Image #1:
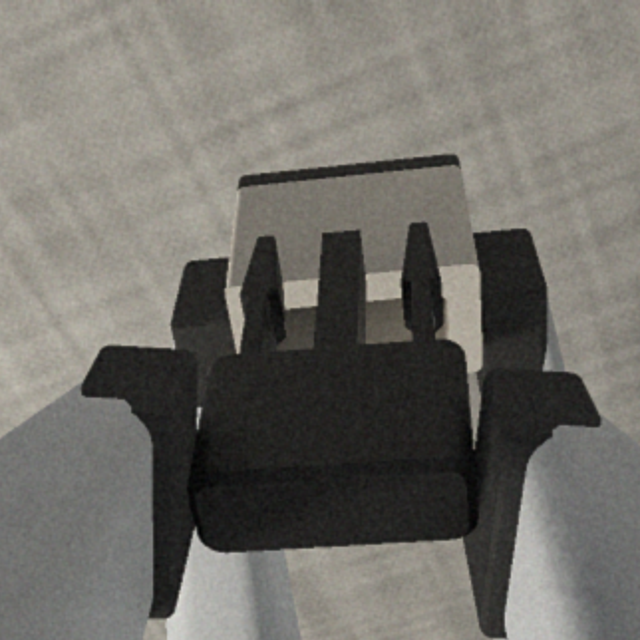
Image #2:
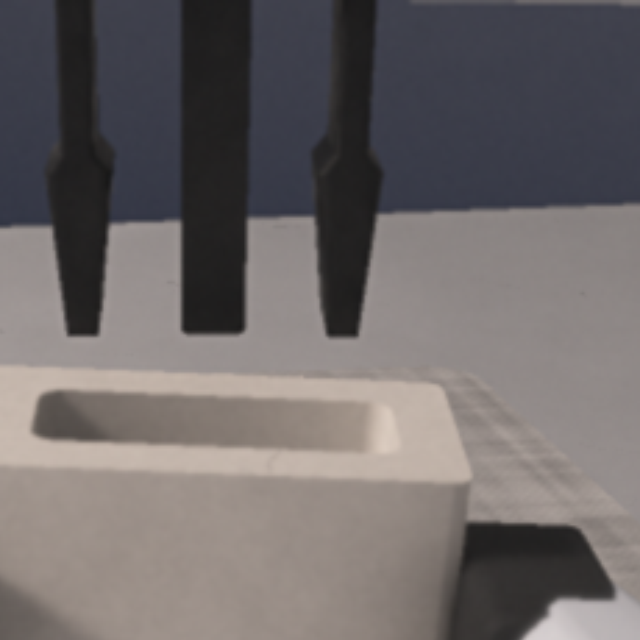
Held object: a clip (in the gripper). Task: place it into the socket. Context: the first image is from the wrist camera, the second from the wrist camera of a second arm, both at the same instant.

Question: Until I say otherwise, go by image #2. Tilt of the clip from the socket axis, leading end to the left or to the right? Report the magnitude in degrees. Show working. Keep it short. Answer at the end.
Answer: Leading end at [212, 319]
20 mm back along its center line: [214, 33]
If it were straight, that would be at [225, 34]
The difference has a component of 10.8 px to the left
At about 14.83 px/mm, that's 10.8 / 14.83 = 0.7 mm
Its rear end leans asin(0.7 / 20) = 2° that way, so its leading end points to the right
=> 2° right
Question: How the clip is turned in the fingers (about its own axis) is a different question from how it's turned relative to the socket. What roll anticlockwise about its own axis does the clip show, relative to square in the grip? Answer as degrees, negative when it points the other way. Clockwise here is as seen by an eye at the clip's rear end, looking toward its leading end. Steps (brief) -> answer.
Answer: Across its leading end, its midline runs from [69, 319] to [354, 320]
Square in the fingers, that would run from [73, 311] to [354, 328]
So it's rolled about 10° anticlockwise
=> +10
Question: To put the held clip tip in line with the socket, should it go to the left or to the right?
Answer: Right
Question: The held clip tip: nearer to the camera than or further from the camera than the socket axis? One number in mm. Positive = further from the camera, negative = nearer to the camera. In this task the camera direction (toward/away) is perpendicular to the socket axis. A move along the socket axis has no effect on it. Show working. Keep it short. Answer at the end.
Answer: Image #2: leading end at [212, 319], socket at [215, 420]
Image #1: leading end at [344, 256], socket at [356, 330]
Let g be the gap along the axis, d the offset away from image #2's camera, and s the offset to the right in image #2
s ≈ -0.6 mm
In image #2 it looks 7.3 mm out along the axis: 0.92 g + 0.39 d = 7.3
In image #1 it looks -9.1 mm out along the axis: 0.57 g - 0.82 d - 0.04 s = -9.1
Solving: g = 2.5 mm, d = 12.9 mm
=> +12.9
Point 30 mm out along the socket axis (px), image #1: [361, 483]
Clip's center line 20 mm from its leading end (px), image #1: [340, 351]
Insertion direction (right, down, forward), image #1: [0.00, -0.66, 0.75]
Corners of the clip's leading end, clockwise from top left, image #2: [72, 302], [350, 303], [359, 338], [66, 337]
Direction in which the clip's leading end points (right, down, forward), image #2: [-0.01, 0.86, 0.50]
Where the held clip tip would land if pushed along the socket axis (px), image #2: [210, 352]
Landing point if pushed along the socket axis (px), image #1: [344, 246]
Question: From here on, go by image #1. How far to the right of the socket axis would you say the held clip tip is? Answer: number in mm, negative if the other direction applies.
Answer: -1.3
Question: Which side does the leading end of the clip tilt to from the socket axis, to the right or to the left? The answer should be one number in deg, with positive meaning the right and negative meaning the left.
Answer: +2
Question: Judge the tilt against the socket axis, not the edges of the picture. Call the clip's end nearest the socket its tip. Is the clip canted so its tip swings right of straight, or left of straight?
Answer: Right
